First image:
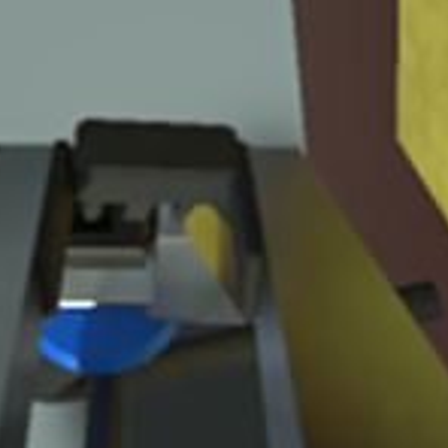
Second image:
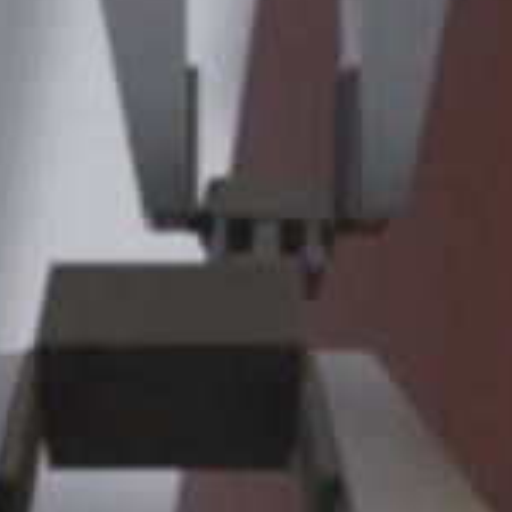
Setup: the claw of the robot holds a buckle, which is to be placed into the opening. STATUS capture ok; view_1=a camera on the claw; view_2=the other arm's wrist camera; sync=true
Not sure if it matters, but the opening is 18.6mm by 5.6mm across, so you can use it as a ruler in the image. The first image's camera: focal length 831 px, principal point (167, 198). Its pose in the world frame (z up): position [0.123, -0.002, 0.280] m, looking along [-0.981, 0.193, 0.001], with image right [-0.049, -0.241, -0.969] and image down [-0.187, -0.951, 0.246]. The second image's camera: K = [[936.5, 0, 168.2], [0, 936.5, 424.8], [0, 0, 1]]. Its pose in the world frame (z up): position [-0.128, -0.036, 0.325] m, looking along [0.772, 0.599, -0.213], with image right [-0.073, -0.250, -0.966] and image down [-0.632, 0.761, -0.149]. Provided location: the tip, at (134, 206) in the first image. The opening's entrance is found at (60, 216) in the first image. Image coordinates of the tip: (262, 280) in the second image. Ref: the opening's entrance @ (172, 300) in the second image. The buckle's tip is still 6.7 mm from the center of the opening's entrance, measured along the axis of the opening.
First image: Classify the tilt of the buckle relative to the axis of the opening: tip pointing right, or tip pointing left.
Left

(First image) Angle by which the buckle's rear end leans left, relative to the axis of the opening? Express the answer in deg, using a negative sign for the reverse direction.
-7

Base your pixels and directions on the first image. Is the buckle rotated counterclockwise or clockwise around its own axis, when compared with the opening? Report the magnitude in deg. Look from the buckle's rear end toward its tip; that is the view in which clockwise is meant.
0°

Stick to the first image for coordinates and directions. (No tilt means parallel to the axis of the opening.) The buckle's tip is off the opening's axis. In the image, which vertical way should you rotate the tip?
Up

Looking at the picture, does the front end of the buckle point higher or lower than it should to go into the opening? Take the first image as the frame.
lower

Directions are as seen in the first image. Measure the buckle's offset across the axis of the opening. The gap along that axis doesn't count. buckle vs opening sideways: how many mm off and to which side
13.0 mm, right

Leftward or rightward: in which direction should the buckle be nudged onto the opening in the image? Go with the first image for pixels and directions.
Leftward
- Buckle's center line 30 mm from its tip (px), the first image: (157, 150)
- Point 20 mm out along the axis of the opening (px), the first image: (46, 192)
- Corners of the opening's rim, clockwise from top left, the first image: (7, 199), (114, 201), (113, 233), (5, 231)
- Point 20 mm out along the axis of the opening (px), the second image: (172, 233)
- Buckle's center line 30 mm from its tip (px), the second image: (268, 201)
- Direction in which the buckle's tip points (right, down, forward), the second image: [-0.12, 0.57, -0.81]
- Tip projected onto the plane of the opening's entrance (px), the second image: (266, 304)
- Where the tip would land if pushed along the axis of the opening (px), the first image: (134, 214)
